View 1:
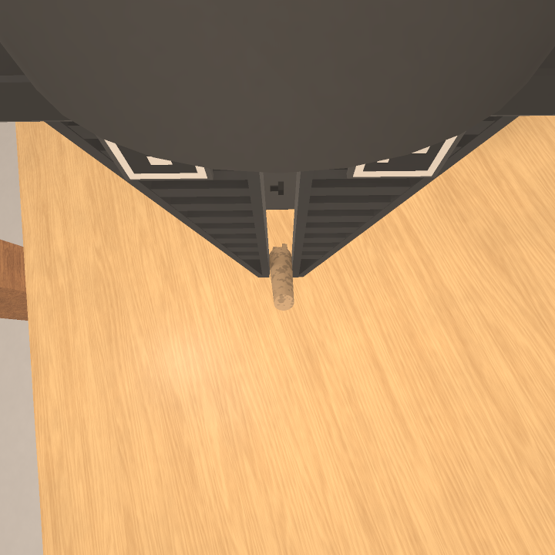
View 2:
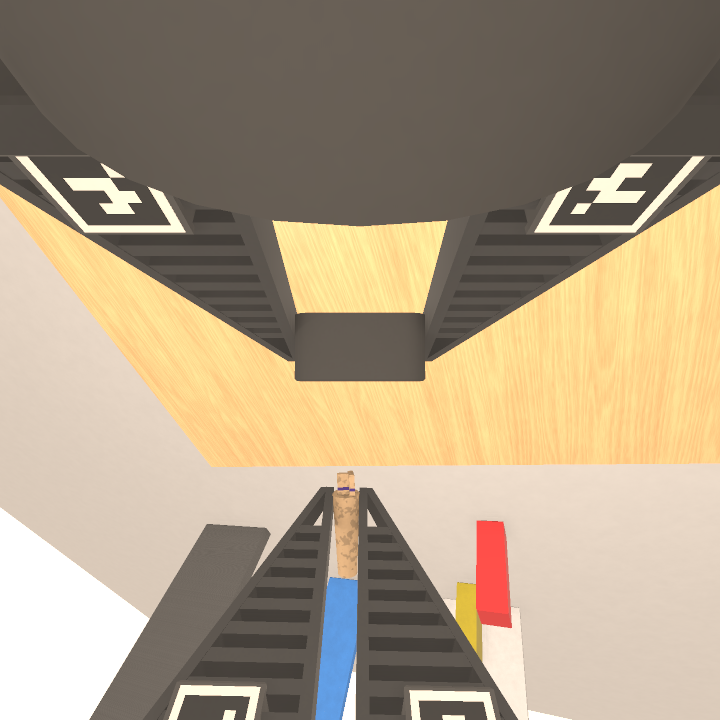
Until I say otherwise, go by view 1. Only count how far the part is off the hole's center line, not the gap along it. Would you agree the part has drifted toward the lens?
No

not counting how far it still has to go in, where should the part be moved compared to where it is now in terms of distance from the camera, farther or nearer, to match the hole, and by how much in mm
nearer, 12.6 mm

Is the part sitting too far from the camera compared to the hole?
Yes
